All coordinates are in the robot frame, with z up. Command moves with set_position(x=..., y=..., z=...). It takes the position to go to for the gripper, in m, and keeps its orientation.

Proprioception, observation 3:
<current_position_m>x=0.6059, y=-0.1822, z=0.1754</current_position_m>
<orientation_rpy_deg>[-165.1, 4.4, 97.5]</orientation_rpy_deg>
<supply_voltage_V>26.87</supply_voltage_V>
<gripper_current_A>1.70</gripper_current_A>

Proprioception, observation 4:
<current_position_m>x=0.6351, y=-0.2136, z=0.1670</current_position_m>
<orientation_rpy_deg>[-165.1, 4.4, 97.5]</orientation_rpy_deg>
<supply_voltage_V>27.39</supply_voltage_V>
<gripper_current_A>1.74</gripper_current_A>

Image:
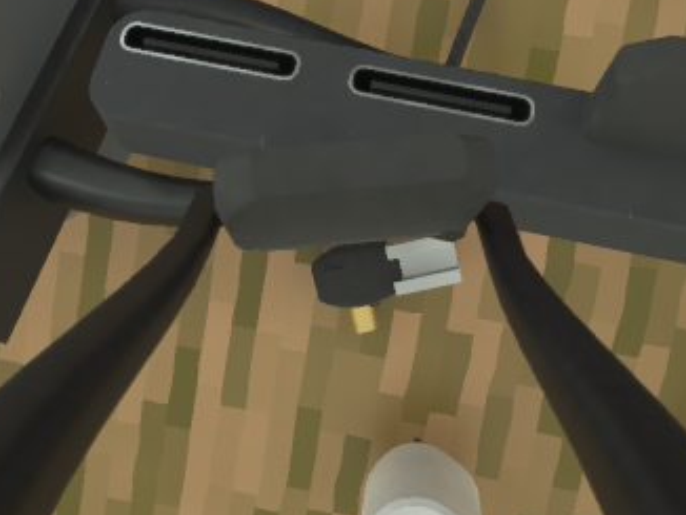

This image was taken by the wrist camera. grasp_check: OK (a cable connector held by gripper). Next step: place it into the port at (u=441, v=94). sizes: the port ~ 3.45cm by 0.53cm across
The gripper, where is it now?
x=0.6351, y=-0.2136, z=0.1670
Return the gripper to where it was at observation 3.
set_position(x=0.6059, y=-0.1822, z=0.1754)
